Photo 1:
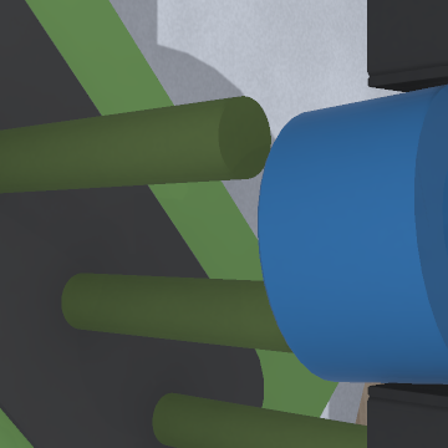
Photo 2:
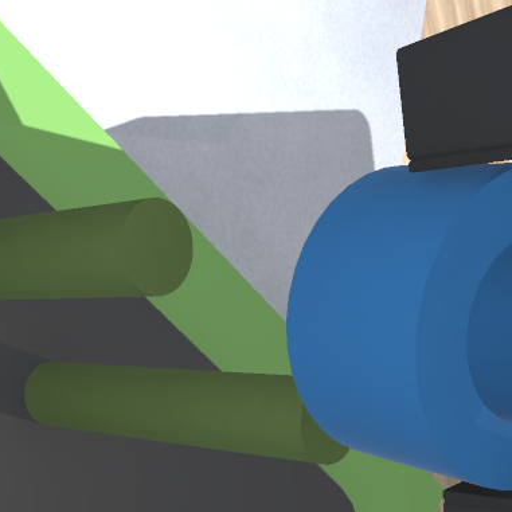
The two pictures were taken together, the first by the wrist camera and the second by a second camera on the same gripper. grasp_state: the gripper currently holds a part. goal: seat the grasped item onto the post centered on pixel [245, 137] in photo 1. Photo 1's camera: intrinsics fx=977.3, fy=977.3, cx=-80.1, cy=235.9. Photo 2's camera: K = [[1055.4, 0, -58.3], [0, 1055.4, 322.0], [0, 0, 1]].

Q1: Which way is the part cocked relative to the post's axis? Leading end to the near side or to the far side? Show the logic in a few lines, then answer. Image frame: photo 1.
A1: Leading end at (326,245)
10 mm back along its center line: (442,235)
If it were straight, that would be at (436,246)
The difference has a component of 8.1 px to the far side
At about 6.3 px/mm, that's 8.1 / 6.3 = 1.3 mm
Its rear end leans asin(1.3 / 10) = 7° that way, so its leading end points to the near side
=> Near side
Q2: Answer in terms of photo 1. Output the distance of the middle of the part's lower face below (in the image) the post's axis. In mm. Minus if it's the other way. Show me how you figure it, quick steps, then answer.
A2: Leading end at (326,245), post at (245,137)
Gap along the axis ≈ 8.3 mm
Pushed straight on, it lands at (249,244)
Its miss has a component of 107.3 px toward the bottom of the picture
Scale that way ≈ 10.19 px/mm
Offset = 107.3 / 10.19 = 10.5 mm
=> 10.5
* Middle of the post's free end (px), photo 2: (329,421)
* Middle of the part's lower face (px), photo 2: (393,311)
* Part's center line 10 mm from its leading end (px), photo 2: (499,324)
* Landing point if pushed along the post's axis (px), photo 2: (312,311)
